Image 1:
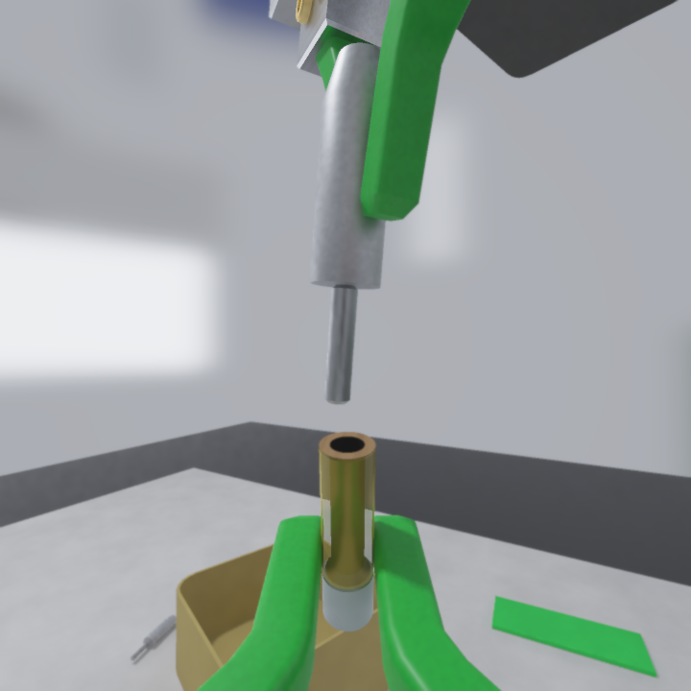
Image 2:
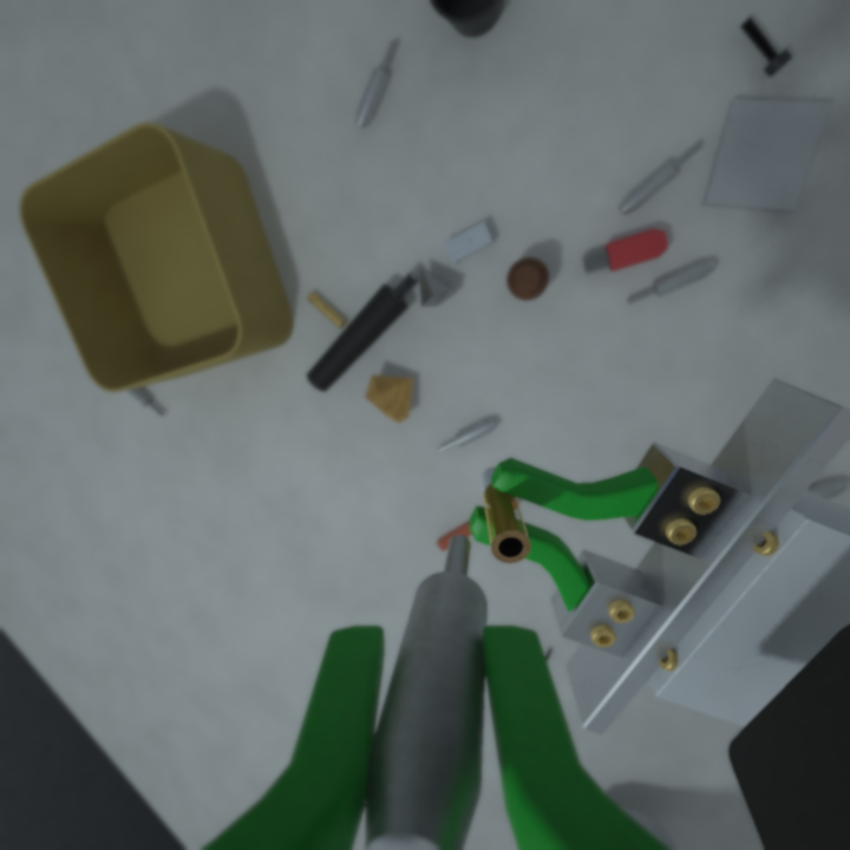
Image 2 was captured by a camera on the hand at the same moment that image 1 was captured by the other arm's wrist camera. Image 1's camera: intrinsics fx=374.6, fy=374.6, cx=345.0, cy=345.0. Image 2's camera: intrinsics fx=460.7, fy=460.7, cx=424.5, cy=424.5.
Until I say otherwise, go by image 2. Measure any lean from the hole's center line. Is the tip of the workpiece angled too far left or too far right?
Too far right

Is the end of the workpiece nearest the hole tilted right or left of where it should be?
right

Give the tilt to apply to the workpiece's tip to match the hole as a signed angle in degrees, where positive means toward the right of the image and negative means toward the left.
-5.4°

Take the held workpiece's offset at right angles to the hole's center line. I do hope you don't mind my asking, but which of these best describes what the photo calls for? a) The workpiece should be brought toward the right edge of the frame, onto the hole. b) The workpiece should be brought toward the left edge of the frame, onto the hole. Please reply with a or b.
a

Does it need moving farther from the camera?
Yes.

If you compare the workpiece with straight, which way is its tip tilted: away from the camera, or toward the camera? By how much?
Away from the camera, 8.5 degrees

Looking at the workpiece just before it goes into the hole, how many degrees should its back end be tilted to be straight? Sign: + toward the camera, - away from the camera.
-8.5°
